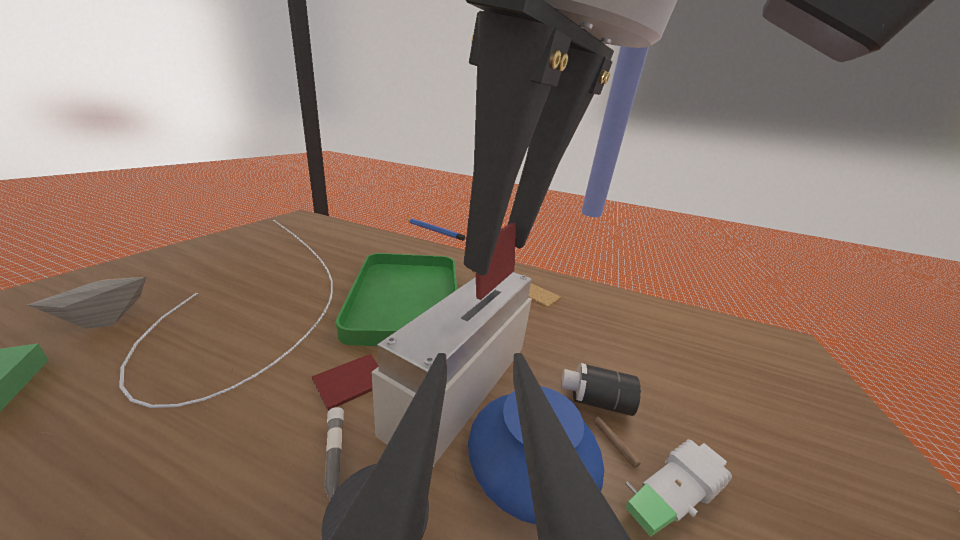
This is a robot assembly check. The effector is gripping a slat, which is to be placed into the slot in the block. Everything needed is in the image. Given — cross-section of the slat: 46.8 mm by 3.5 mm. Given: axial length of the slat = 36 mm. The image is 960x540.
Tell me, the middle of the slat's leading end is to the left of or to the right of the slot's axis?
Right

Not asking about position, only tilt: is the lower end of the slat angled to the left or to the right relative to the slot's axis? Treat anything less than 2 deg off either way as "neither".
Right

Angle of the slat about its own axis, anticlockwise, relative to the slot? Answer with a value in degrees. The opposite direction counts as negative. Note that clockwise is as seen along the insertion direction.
-1

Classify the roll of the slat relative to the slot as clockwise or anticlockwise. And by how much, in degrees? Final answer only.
Clockwise, 1 deg

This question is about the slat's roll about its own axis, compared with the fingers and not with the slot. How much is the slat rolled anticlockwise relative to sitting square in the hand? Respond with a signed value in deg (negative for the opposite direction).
0
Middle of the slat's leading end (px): (496, 283)
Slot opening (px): (482, 303)
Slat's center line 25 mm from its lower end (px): (496, 249)
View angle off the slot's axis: 58 deg
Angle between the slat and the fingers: 16 deg
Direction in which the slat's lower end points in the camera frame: [0.03, 0.90, 0.44]
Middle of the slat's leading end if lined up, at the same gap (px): (485, 281)
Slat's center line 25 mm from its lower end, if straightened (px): (501, 250)
